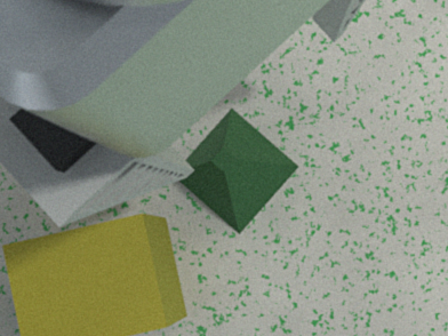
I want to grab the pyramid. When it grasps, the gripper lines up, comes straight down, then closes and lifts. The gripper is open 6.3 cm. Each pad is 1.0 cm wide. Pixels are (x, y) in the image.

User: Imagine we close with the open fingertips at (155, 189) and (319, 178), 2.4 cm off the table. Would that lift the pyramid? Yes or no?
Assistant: No
